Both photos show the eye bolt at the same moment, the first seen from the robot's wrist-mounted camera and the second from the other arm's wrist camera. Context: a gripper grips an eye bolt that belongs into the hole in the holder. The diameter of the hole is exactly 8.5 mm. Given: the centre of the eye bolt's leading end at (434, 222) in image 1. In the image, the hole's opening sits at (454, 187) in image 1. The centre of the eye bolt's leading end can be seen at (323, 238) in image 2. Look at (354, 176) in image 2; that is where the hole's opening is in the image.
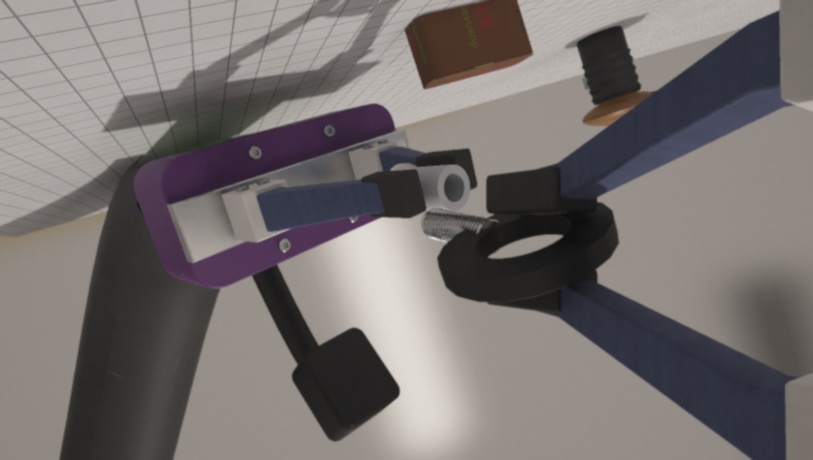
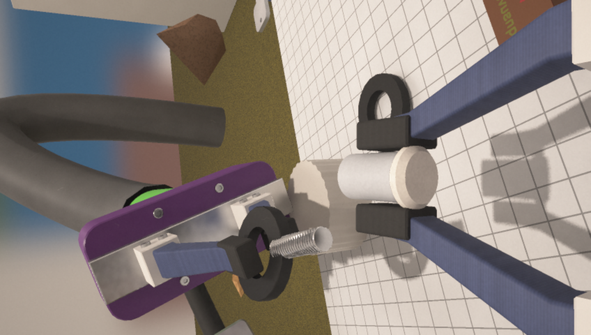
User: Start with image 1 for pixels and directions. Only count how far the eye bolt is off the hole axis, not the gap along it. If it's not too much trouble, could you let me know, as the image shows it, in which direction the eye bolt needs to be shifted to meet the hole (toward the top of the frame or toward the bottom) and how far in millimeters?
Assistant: Toward the top of the frame, 9.6 mm

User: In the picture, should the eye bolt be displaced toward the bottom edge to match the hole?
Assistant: No

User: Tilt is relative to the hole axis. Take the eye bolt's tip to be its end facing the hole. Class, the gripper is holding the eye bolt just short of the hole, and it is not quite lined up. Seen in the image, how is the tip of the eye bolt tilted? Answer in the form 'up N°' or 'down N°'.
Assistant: up 5°

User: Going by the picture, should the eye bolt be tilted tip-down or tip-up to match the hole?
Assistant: tip-down

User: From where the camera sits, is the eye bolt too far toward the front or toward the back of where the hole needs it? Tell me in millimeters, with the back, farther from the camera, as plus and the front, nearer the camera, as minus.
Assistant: -17.1 mm

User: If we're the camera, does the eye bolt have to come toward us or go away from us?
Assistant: away from us

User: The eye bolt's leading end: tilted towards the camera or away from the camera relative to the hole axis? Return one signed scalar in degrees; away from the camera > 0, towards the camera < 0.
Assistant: 15

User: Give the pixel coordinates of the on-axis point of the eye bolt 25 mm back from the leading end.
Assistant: (489, 236)

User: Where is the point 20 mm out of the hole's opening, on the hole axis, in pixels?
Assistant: (508, 186)

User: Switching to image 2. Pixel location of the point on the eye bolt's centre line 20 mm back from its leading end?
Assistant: (287, 246)

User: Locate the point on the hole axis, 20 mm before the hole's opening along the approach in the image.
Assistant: (312, 175)

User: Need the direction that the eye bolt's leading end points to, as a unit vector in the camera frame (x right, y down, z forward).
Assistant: [0.58, -0.28, -0.76]

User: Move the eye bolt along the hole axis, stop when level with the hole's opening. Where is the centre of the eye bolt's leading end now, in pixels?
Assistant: (344, 243)

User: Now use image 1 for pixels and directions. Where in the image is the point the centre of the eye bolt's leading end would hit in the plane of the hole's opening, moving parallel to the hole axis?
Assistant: (409, 221)

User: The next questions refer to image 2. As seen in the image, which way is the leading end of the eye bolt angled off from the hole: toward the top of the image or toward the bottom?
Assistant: top

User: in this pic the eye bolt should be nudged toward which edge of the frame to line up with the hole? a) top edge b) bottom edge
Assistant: a

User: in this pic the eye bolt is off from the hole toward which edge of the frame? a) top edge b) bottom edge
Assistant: b

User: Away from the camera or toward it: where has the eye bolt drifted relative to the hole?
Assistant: Toward it

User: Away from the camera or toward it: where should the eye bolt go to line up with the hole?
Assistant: Away from it
